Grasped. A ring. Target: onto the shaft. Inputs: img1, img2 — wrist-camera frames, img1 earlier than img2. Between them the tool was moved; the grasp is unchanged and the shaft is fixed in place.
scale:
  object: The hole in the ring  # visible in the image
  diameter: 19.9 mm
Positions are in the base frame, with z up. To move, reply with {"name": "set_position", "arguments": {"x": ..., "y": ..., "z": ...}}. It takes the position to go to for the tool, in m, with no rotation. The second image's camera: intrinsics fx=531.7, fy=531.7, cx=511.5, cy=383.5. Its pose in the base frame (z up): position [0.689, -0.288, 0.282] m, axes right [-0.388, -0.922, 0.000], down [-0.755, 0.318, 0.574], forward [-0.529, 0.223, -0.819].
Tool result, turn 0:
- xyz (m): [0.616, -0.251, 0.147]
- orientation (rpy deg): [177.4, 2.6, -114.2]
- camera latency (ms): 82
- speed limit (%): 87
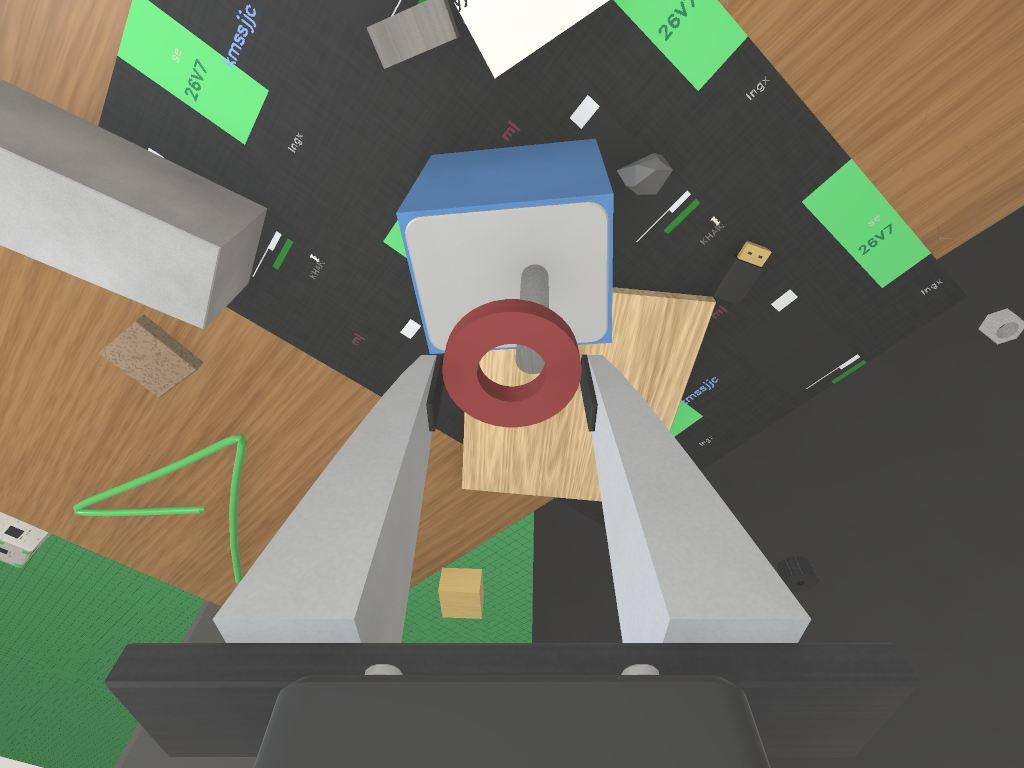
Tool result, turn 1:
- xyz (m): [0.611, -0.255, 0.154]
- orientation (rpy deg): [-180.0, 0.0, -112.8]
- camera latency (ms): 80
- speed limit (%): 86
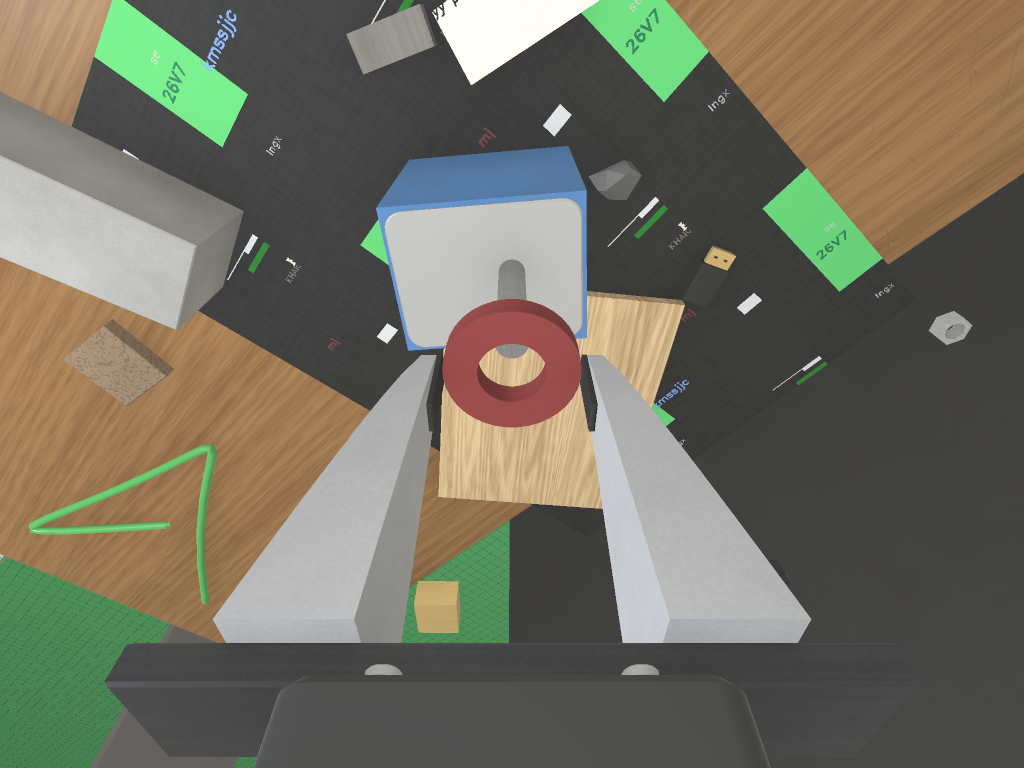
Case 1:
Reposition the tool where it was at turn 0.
{"name": "set_position", "arguments": {"x": 0.616, "y": -0.251, "z": 0.147}}
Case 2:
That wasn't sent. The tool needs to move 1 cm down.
{"name": "set_position", "arguments": {"x": 0.611, "y": -0.255, "z": 0.144}}
